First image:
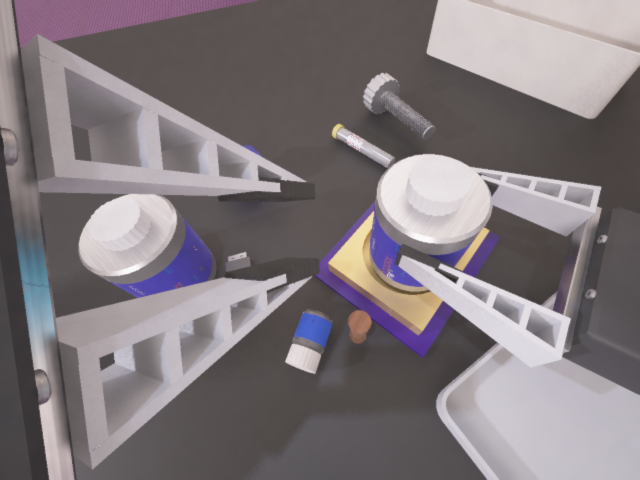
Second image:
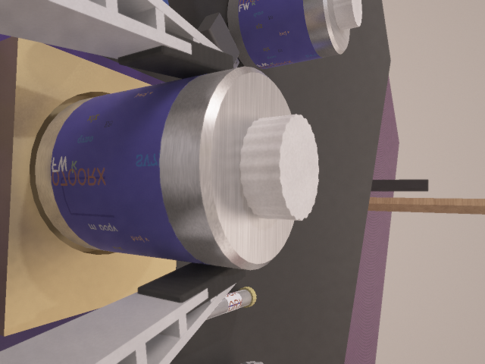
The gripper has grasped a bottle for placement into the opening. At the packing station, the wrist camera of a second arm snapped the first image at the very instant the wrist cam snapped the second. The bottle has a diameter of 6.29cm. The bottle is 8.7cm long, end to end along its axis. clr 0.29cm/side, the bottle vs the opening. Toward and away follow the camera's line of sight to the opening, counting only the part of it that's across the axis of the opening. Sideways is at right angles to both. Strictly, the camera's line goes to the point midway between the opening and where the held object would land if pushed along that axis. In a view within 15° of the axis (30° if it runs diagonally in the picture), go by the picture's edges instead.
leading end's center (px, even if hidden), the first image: (409, 253)
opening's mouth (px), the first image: (407, 252)
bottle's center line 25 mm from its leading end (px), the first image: (416, 237)
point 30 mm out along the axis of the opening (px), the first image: (414, 232)
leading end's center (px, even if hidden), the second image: (107, 173)
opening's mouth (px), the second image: (111, 173)
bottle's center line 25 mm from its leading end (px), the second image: (150, 172)
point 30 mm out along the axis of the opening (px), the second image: (163, 171)
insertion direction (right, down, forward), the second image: [-0.86, 0.01, 0.51]
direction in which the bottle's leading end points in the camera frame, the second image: [-0.86, 0.01, 0.51]
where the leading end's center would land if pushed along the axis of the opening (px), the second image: (107, 173)
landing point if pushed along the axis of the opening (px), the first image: (409, 253)
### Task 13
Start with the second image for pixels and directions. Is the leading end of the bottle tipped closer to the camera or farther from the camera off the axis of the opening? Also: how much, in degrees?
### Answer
0 degrees
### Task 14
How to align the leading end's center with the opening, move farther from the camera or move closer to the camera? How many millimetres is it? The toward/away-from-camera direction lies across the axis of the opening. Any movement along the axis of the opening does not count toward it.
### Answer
2 mm farther
